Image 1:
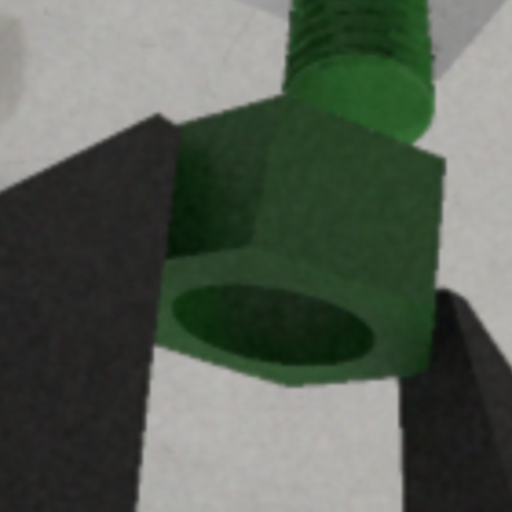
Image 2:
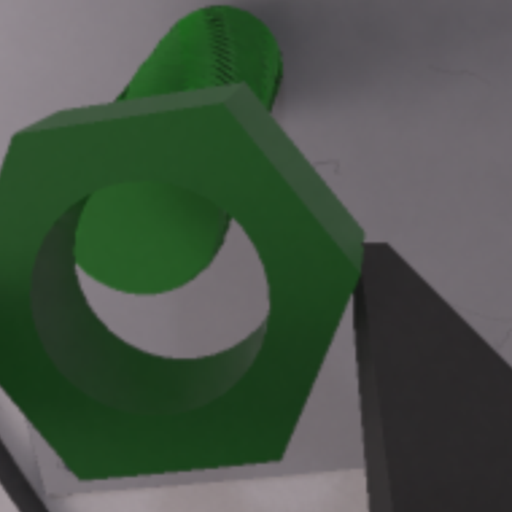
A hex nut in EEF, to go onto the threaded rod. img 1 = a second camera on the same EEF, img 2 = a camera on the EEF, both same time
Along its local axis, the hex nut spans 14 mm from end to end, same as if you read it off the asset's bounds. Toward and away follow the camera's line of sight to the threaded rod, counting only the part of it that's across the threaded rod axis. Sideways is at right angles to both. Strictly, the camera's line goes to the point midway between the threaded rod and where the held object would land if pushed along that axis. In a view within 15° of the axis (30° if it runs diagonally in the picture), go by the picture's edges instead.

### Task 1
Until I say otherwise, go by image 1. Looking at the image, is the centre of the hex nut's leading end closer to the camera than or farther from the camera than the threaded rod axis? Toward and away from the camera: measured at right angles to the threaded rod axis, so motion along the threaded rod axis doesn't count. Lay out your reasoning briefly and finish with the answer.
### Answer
Image 1: leading end at (298, 190), threaded rod at (357, 114)
Image 2: leading end at (178, 256), threaded rod at (136, 216)
Let g be the gap along the axis, d the offset away from image 1's camera, and s the offset to the right in image 1
s ≈ -5.3 mm
In image 1 it looks 6.9 mm out along the axis: 0.74 g + 0.67 d + 0.03 s = 6.9
In image 2 it looks 4.4 mm across the axis (right is positive): -0.9 d - 0.43 s = 4.4
Solving: g = 11.7 mm, d = -2.4 mm
So: closer

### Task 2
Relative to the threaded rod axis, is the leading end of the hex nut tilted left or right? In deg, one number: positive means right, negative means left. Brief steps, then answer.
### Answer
Leading end at (298, 190)
10 mm back along its center line: (279, 290)
If it were straight, that would be at (290, 285)
The difference has a component of 11.2 px left
At about 12.12 px/mm, that's 11.2 / 12.12 = 0.9 mm
Its tail end leans asin(0.9 / 10) = 5° that way, so its leading end points right
So: +5

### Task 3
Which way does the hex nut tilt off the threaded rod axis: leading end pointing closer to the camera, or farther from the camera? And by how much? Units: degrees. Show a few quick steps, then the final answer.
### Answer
Leading end at (298, 190)
10 mm back along its center line: (279, 290)
If it were straight, that would be at (290, 285)
The difference has a component of 7.3 px farther from the camera
At about 6.19 px/mm, that's 7.3 / 6.19 = 1.2 mm
Its tail end leans asin(1.2 / 10) = 7° that way, so its leading end points closer to the camera
So: closer, 7°

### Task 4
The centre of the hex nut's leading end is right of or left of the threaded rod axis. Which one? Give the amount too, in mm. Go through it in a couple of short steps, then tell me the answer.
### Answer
Leading end at (298, 190), threaded rod at (357, 114)
Gap along the axis ≈ 11.7 mm
Pushed straight on, it lands at (305, 96)
Its miss has a component of 53.4 px left
Scale that way ≈ 10.16 px/mm
Offset = 53.4 / 10.16 = 5.3 mm
So: left, 5.3 mm
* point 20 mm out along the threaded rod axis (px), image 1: (353, 285)
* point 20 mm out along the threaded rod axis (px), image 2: (85, 308)
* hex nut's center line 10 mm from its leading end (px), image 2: (156, 287)
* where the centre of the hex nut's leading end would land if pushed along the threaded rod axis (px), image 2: (200, 206)
